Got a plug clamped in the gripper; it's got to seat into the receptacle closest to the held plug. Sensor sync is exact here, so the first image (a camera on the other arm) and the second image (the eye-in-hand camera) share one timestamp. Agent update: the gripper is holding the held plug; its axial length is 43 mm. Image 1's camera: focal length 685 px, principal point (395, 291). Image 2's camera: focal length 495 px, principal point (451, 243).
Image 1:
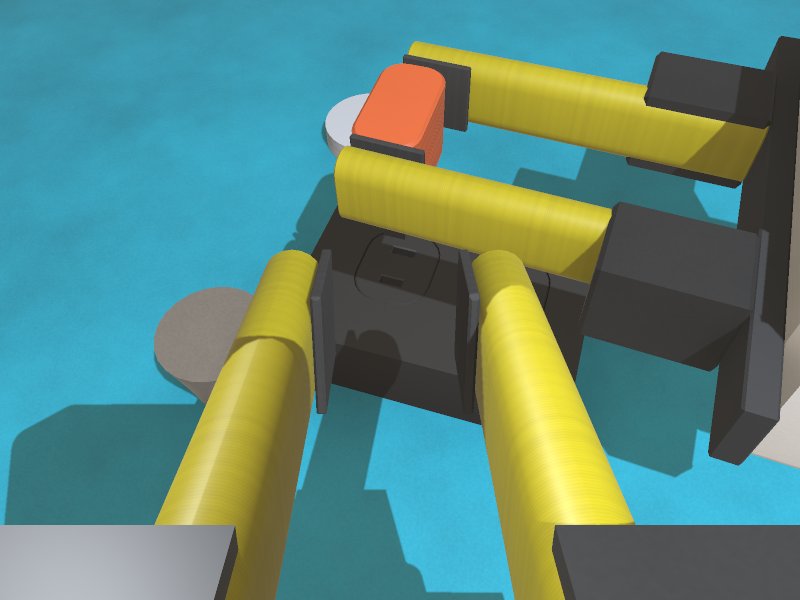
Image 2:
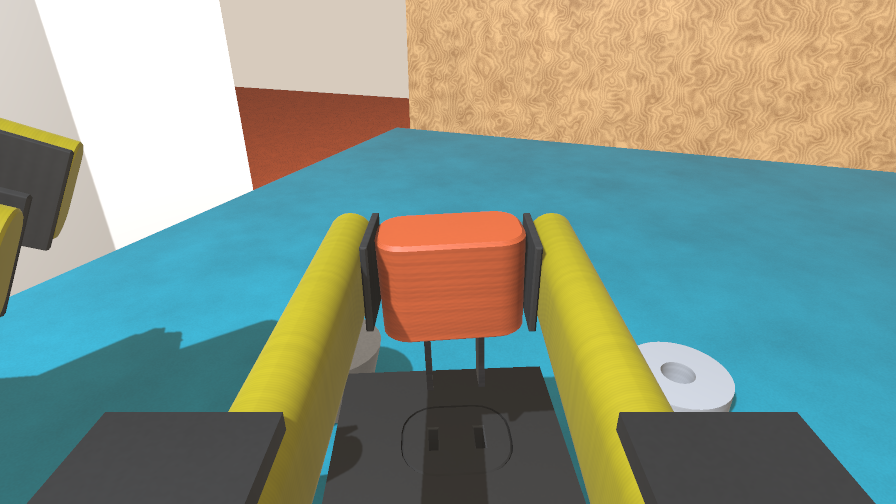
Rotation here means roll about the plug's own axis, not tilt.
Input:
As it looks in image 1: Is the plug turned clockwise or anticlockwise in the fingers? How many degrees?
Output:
4° anticlockwise

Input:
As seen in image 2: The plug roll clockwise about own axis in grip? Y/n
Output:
No
